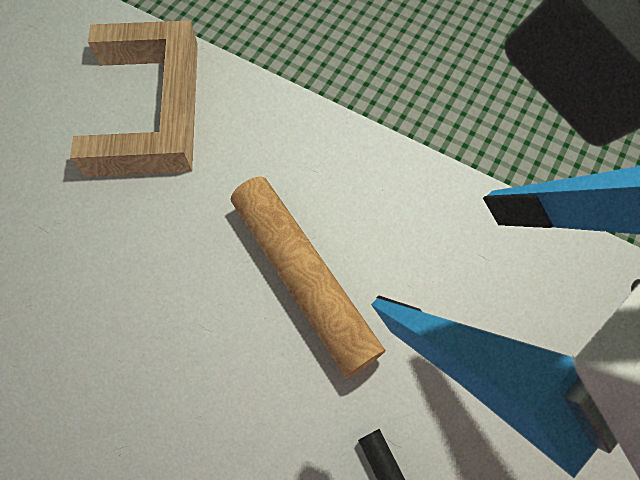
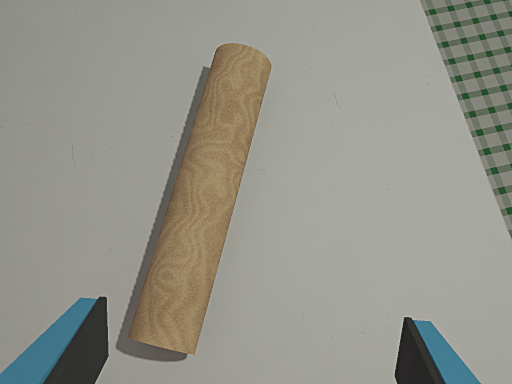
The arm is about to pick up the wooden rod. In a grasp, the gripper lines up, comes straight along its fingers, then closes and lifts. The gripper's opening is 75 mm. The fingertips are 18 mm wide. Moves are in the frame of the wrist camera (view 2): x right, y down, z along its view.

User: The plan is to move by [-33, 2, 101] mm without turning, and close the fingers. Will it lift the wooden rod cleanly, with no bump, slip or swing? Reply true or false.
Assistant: false
